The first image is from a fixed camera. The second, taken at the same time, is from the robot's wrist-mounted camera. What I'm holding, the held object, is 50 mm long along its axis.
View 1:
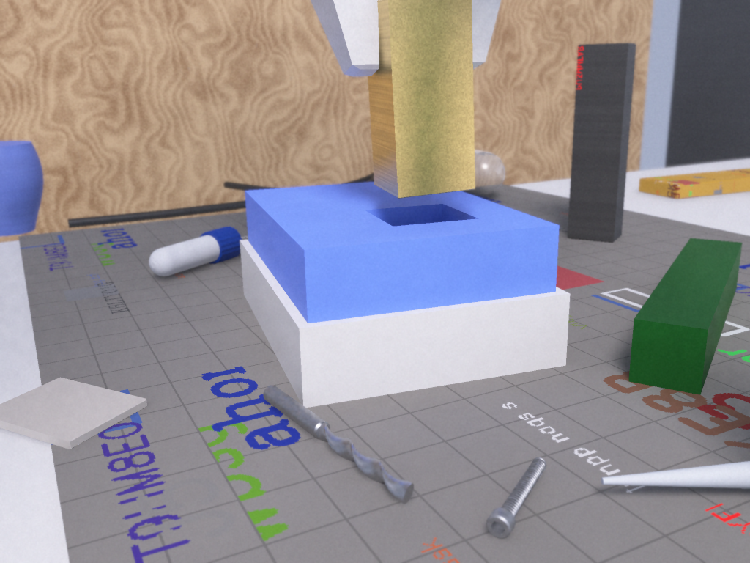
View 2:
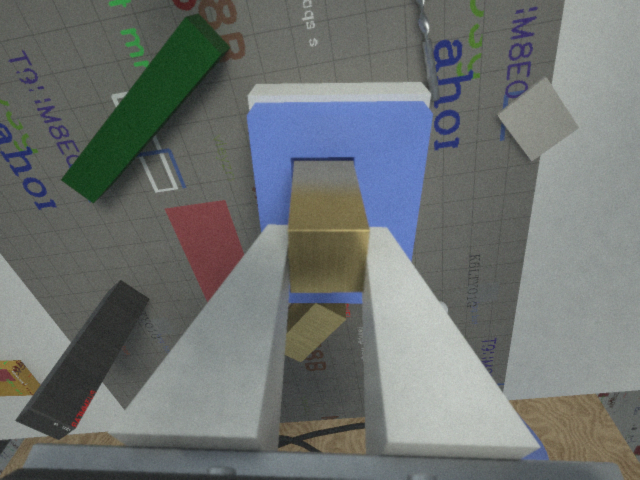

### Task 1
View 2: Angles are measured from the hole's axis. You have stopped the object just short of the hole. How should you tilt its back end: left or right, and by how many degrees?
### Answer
Left, 2.7°
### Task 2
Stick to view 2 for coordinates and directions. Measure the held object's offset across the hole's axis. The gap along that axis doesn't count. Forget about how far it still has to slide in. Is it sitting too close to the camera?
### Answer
Yes
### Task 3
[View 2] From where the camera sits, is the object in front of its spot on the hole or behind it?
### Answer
in front
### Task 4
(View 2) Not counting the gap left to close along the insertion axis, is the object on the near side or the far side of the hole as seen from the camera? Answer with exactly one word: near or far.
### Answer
near
